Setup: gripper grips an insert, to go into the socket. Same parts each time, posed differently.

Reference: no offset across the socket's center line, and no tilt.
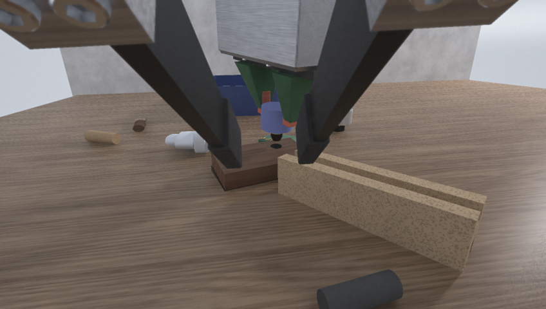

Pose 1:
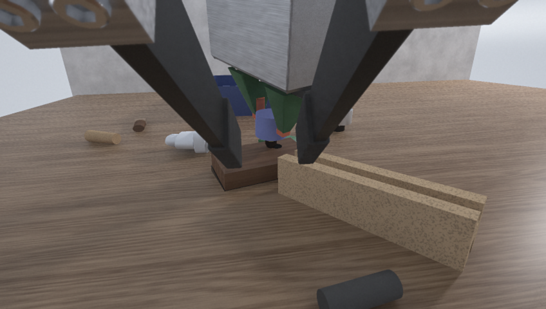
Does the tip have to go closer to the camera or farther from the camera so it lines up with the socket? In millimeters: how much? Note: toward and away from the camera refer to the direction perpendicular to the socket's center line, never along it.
Farther, 2.0 mm

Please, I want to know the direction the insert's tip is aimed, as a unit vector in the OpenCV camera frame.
[-0.03, 0.90, 0.44]

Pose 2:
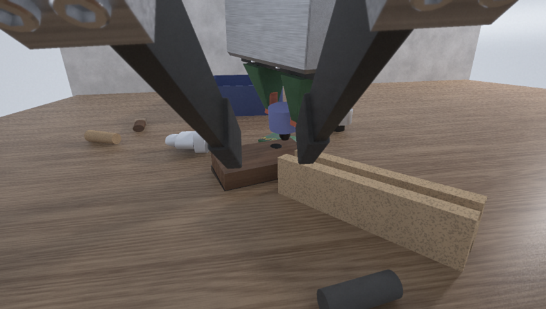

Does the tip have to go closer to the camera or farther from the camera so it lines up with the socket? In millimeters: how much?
Closer, 8.2 mm

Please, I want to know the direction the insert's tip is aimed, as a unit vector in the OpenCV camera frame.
[0.06, 0.86, 0.50]

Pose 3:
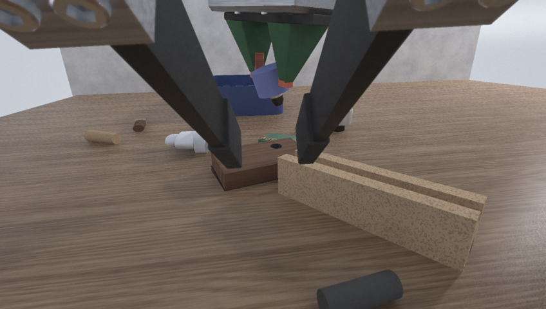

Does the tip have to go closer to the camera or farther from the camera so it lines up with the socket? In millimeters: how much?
Farther, 1.5 mm

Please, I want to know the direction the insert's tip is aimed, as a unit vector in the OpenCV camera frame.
[0.31, 0.84, 0.45]

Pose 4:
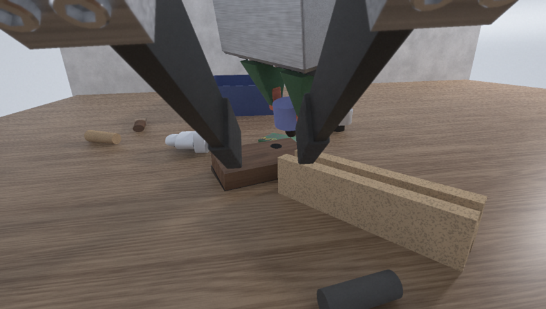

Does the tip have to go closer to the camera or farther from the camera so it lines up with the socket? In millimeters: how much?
Farther, 0.2 mm

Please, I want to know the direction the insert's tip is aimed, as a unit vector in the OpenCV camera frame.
[0.10, 0.85, 0.52]

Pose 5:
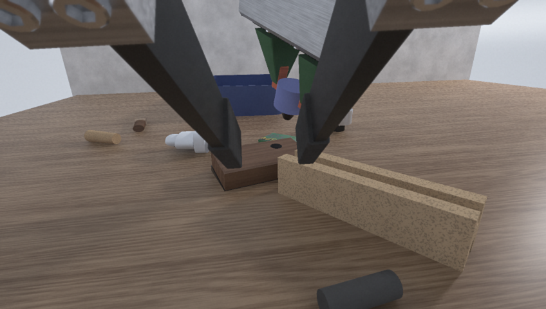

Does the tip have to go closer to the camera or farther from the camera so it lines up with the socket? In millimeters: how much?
Closer, 3.8 mm

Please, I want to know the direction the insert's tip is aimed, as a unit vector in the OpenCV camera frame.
[-0.17, 0.77, 0.62]

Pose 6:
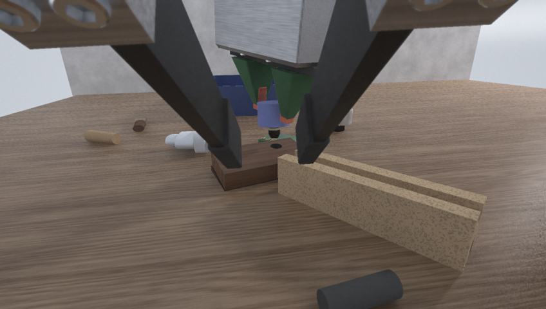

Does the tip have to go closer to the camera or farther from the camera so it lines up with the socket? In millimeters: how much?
Farther, 1.2 mm

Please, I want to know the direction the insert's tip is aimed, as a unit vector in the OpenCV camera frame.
[0.04, 0.96, 0.29]

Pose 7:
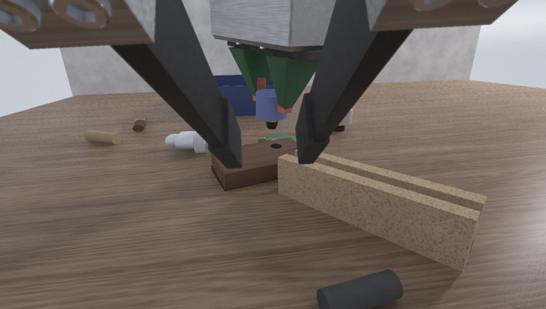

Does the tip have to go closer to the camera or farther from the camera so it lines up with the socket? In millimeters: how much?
Farther, 1.4 mm

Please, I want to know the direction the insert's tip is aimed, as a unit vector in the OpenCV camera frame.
[-0.03, 0.89, 0.45]
